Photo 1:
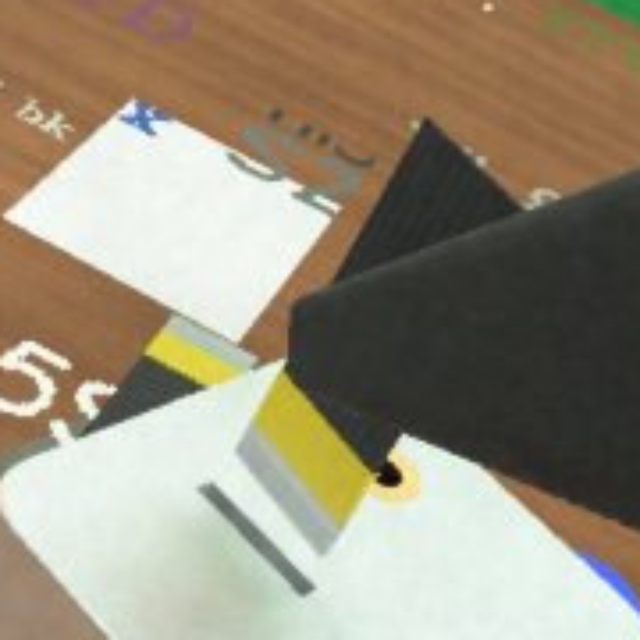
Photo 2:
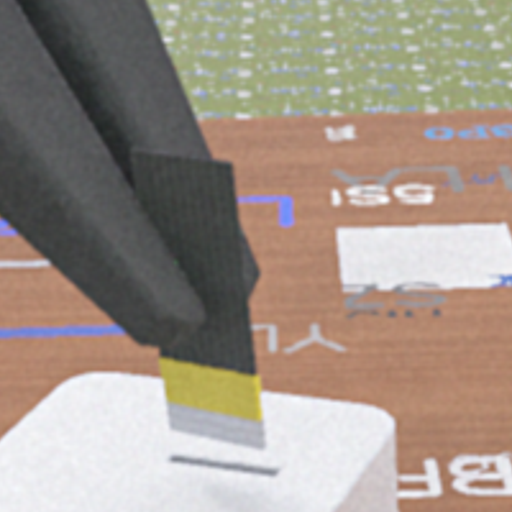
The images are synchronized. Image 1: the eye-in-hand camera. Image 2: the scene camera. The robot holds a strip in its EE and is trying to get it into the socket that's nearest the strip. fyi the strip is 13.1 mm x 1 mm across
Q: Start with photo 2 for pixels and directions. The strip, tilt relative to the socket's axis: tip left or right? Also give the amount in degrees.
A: 3° right

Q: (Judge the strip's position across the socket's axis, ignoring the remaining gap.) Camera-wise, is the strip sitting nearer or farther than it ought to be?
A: nearer

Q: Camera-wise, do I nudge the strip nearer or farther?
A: farther

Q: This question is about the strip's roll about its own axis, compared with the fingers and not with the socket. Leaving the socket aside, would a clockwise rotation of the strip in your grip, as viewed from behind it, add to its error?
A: No

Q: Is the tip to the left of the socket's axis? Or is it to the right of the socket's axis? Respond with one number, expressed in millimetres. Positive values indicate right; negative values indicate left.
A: 0

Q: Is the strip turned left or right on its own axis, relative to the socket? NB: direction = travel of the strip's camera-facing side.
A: left

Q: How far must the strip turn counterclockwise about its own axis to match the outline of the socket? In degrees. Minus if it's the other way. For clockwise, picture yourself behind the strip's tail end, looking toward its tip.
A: 8

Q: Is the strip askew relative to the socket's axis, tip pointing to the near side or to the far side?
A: far side

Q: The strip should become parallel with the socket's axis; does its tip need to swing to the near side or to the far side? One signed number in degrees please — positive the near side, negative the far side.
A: 4
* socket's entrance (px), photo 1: [257, 535]
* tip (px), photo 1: [279, 502]
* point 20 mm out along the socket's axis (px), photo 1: [342, 371]
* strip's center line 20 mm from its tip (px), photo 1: [382, 331]
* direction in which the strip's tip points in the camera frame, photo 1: [-0.42, 0.77, 0.49]
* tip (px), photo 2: [217, 438]
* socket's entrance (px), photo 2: [223, 464]
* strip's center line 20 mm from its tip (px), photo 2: [198, 289]
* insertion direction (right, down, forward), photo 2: [0.07, 0.90, 0.44]
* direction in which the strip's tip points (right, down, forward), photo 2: [0.11, 0.86, 0.50]
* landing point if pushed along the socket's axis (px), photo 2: [219, 467]
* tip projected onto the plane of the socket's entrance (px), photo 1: [263, 532]

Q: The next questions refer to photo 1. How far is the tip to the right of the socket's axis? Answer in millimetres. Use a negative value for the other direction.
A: 0
